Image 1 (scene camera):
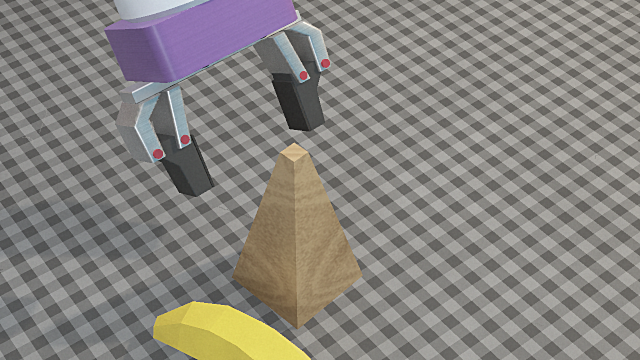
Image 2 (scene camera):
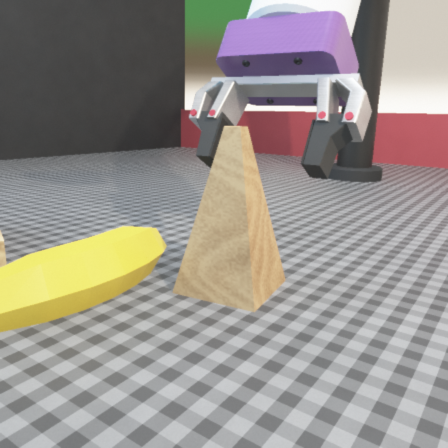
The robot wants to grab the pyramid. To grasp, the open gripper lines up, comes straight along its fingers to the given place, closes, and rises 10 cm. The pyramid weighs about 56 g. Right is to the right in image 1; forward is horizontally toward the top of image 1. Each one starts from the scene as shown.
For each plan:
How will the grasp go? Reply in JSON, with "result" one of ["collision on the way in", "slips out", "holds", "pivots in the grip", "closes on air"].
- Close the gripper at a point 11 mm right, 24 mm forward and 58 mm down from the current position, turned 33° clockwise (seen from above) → {"result": "closes on air"}
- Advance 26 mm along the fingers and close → {"result": "holds"}
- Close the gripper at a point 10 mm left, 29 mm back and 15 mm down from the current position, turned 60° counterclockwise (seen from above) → {"result": "closes on air"}
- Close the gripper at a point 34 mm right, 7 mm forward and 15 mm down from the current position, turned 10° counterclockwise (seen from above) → {"result": "collision on the way in"}
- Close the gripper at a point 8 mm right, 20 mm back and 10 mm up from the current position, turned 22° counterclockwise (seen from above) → {"result": "slips out"}
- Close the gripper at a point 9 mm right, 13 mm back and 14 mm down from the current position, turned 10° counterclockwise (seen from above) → {"result": "holds"}
